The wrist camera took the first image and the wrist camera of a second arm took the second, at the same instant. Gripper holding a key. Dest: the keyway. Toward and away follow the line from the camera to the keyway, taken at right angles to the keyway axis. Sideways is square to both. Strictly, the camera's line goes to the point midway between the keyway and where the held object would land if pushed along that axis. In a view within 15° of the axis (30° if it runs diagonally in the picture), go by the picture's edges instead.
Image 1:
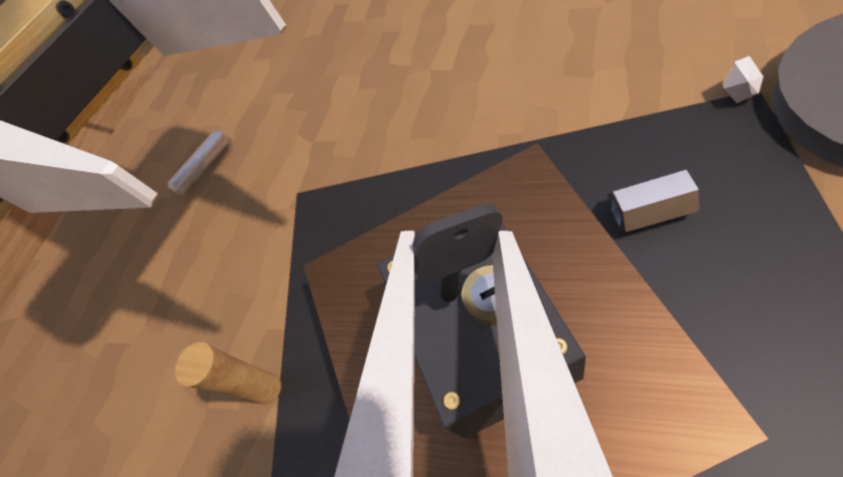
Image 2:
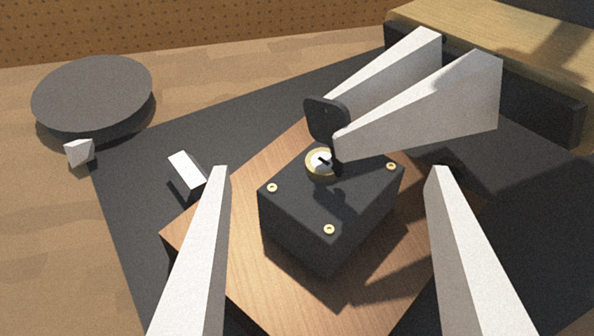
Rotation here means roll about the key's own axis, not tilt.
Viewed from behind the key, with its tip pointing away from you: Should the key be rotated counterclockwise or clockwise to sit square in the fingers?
Clockwise
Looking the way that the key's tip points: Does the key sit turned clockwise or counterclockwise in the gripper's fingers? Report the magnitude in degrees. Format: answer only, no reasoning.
Counterclockwise, 24°
